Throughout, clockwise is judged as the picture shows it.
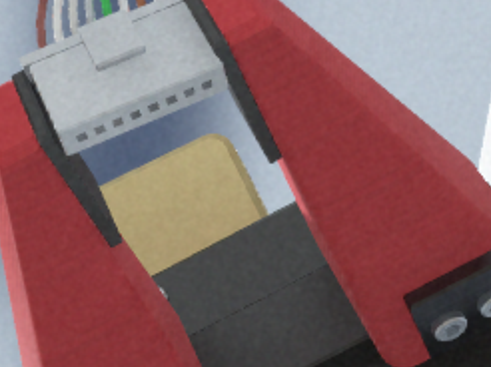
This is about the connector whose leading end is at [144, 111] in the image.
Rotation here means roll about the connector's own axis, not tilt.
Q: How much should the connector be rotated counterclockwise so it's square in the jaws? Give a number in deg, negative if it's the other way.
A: 8

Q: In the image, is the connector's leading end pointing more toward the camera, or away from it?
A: Toward

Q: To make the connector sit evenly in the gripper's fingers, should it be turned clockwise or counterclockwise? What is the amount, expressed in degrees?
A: 8 degrees counterclockwise
